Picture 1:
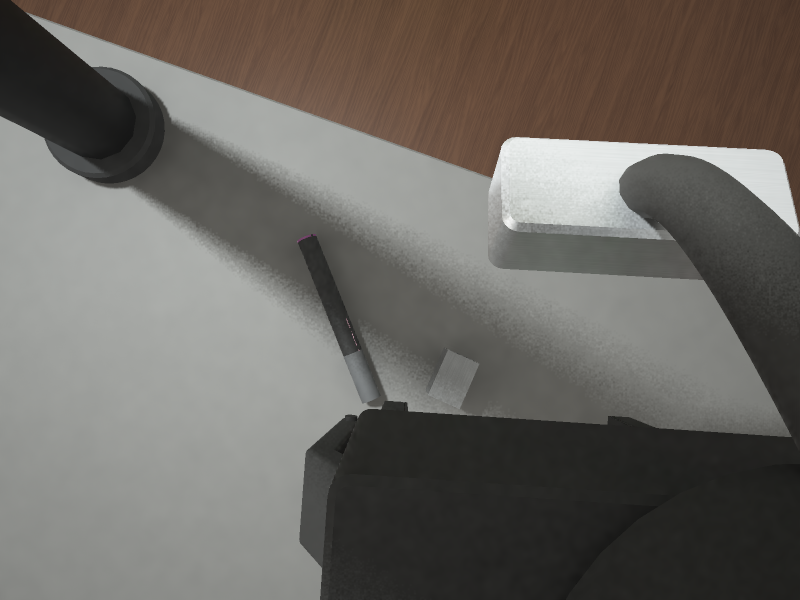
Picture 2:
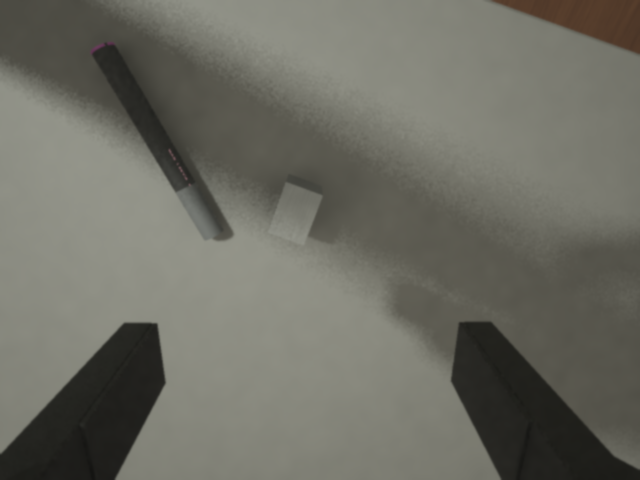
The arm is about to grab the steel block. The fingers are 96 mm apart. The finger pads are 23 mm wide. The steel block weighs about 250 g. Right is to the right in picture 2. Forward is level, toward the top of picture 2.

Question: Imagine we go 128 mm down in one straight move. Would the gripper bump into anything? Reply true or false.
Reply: false
